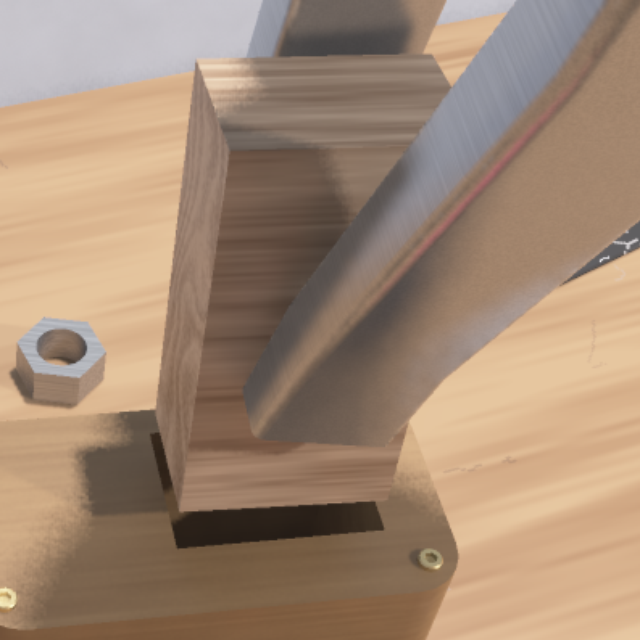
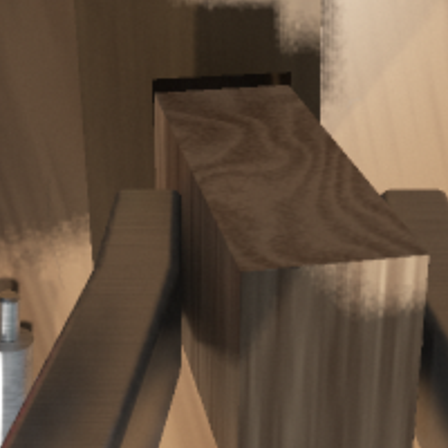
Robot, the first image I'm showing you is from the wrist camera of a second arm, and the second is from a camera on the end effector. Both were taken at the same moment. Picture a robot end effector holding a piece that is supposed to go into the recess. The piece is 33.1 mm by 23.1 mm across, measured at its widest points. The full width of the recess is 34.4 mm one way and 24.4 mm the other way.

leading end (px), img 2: x=221, y=179
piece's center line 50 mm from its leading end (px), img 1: x=318, y=192
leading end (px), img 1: x=268, y=455
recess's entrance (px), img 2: x=223, y=166
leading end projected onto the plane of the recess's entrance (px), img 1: x=260, y=486
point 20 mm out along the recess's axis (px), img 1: x=284, y=400
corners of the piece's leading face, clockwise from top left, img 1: x=155, y=412, x=349, y=403, x=387, y=500, x=179, y=512
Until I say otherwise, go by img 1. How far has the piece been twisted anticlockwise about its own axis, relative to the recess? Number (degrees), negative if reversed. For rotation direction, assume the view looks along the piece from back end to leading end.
-2
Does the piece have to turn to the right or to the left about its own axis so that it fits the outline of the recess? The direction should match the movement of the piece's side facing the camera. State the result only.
right
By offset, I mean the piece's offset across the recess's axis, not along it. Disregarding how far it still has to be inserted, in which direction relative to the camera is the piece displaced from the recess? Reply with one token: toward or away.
toward
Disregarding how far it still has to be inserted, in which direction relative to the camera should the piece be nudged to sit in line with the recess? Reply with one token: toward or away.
away
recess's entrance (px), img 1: x=264, y=480
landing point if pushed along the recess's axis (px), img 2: x=217, y=162
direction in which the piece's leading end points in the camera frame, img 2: [-0.19, -0.36, 0.91]
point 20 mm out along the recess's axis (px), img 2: x=235, y=212
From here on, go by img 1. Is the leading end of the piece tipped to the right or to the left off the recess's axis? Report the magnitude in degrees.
right, 2 deg
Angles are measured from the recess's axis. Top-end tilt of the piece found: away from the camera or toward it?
The top end is tilted 7° away from the camera.
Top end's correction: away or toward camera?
toward
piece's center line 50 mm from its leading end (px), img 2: x=298, y=324
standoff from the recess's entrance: 8.0 mm
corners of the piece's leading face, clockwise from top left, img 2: x=153, y=93, x=288, y=84, x=282, y=258, x=156, y=269
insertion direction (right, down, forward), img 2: [-0.08, -0.36, 0.93]
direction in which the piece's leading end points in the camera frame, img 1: [-0.04, 0.71, 0.70]
